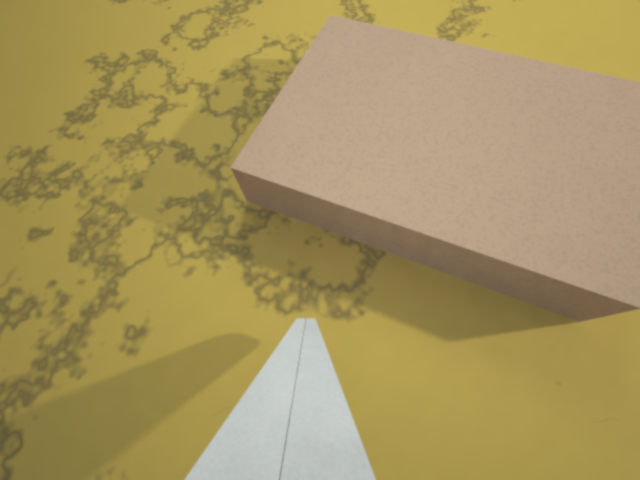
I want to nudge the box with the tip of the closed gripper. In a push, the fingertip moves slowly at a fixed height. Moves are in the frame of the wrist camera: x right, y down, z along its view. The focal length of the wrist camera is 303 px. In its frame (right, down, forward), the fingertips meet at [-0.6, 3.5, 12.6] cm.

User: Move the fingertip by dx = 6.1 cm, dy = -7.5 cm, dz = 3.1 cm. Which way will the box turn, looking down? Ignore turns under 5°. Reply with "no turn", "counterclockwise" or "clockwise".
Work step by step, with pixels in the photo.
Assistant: The push goes from [306, 324] to [426, 162].
In the photo, it goes mostly up.
The center of mass is at [435, 144].
The push's line passes through the center of mass.
Pushing up, through the center of mass, slides it with almost no turn.
Answer: no turn

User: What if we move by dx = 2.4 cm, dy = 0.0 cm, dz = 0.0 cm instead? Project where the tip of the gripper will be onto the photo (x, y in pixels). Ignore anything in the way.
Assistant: [363, 324]

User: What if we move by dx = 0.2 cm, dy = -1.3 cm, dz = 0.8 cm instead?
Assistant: [312, 290]

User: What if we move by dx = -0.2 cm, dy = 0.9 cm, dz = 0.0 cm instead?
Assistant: [302, 345]

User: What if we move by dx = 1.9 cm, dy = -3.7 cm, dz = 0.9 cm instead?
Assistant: [350, 236]
